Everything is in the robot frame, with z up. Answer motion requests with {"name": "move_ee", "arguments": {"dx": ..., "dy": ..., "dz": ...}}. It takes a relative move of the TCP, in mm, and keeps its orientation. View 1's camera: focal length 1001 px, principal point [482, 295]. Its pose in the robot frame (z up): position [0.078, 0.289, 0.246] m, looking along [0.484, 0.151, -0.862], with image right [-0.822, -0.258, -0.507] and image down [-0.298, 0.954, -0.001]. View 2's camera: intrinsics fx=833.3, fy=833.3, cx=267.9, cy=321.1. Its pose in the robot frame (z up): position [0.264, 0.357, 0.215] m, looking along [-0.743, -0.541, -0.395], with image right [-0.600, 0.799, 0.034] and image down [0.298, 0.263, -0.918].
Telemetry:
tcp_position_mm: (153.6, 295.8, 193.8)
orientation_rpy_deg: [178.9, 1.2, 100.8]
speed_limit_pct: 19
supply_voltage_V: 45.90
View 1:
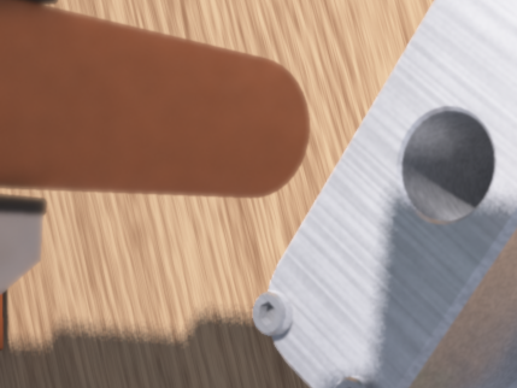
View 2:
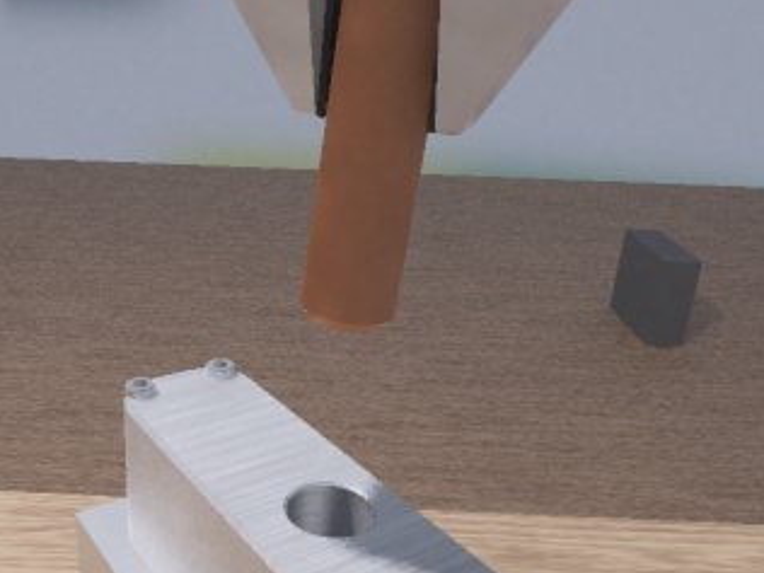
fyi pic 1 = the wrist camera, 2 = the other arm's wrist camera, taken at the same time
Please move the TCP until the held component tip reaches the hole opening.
{"name": "move_ee", "arguments": {"dx": -0.1, "dy": -0.2, "dz": -36.9}}
